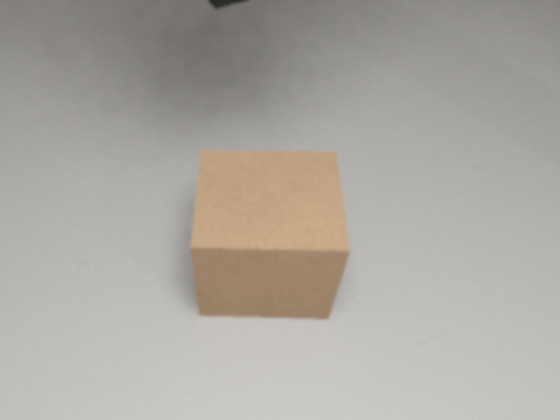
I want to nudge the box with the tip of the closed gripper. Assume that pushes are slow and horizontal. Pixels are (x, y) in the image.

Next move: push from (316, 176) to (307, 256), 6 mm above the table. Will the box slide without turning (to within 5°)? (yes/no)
no
